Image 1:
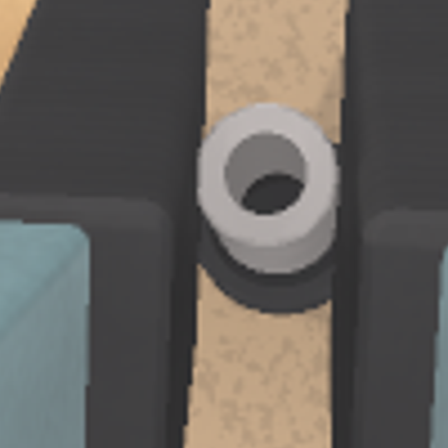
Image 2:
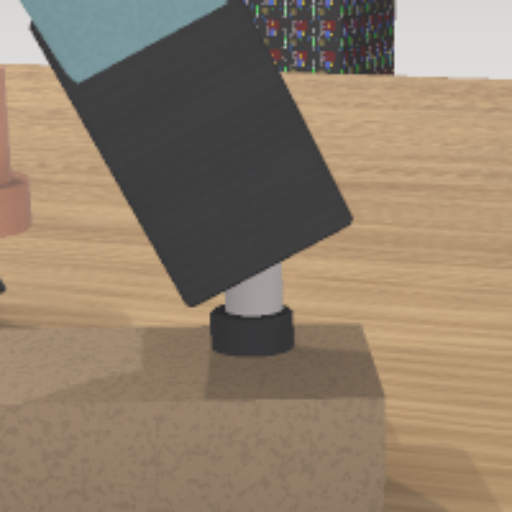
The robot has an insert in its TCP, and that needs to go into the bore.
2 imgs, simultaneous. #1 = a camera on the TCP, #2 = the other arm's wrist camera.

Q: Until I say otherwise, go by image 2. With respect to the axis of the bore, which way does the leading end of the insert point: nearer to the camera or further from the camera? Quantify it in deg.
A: 0°

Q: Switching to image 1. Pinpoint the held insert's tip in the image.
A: (277, 209)

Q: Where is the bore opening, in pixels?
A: (279, 214)

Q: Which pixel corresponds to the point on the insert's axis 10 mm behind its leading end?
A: (271, 191)

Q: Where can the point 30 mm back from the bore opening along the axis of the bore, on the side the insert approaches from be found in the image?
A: (255, 146)

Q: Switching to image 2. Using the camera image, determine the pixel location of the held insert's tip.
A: (253, 308)

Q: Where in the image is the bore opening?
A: (251, 310)

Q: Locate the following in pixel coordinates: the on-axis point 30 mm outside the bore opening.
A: (248, 97)

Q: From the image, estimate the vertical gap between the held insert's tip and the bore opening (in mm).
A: 0

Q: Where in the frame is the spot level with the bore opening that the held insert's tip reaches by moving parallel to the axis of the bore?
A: (254, 309)

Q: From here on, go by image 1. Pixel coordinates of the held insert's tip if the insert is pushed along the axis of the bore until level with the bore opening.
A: (277, 209)

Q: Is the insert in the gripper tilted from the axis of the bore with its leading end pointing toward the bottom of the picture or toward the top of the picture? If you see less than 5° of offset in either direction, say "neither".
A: neither
